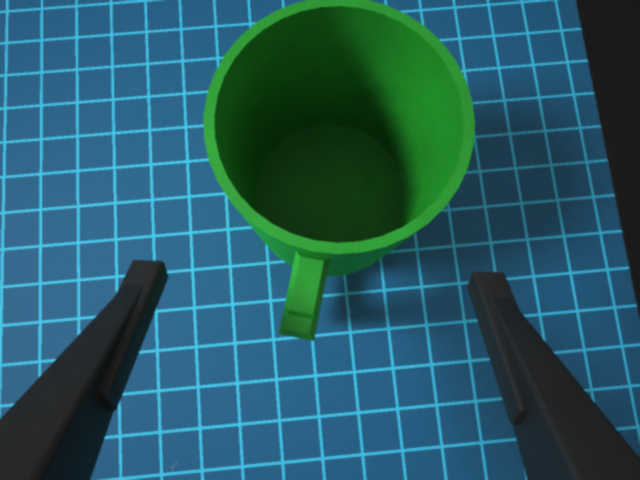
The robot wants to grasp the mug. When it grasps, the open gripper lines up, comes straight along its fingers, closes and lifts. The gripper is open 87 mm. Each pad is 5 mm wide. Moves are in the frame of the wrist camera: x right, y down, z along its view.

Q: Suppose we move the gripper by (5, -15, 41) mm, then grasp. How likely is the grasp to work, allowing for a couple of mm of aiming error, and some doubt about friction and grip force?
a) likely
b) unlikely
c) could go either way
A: a

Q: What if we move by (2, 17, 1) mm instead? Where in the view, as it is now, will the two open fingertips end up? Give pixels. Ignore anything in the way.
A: (173, 326) and (473, 336)

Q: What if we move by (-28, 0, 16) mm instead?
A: (96, 265) and (365, 275)

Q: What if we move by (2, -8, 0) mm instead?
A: (174, 239) and (476, 250)

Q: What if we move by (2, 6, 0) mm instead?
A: (173, 289) and (475, 299)

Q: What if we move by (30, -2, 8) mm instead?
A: (274, 261) and (558, 271)

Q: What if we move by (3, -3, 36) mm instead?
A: (209, 254) and (442, 262)

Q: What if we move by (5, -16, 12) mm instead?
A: (195, 216) and (470, 225)
